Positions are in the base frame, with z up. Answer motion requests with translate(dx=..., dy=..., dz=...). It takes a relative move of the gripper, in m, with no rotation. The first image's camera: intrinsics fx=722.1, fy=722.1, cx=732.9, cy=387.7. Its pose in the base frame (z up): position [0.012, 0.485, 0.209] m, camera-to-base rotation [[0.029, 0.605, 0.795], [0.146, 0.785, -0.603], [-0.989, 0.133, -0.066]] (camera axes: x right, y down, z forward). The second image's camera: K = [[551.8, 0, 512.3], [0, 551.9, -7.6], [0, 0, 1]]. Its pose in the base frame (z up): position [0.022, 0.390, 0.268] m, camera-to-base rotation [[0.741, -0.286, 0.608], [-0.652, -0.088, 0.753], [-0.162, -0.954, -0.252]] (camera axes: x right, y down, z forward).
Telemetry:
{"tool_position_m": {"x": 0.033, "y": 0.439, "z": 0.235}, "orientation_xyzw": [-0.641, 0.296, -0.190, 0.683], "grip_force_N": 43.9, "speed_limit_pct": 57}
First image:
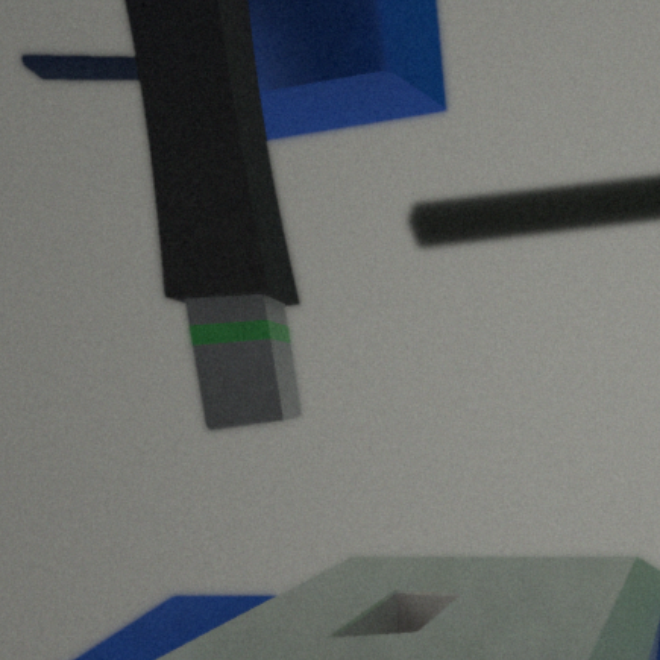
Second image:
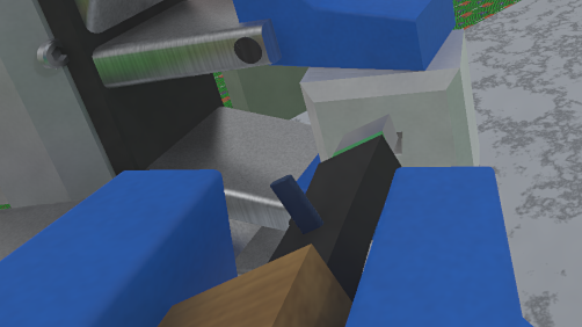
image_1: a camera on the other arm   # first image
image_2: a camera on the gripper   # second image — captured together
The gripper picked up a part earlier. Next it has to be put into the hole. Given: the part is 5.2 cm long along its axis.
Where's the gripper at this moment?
{"x": 0.033, "y": 0.439, "z": 0.235}
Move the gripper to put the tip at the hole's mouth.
translate(dx=0.005, dy=0.011, dz=-0.008)
